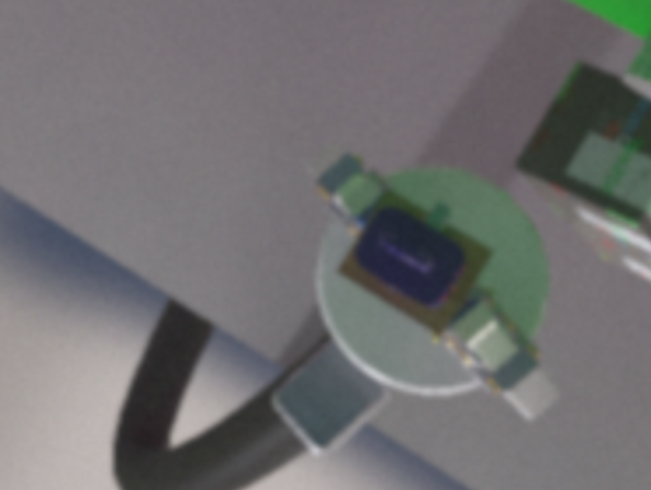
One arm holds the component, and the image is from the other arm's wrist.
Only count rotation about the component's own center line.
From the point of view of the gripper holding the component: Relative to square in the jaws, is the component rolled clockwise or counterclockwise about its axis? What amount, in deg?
Clockwise, 18°

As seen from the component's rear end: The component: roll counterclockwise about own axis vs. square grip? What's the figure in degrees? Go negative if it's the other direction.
-18

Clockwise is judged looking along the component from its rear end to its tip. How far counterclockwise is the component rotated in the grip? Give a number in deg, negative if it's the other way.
-18
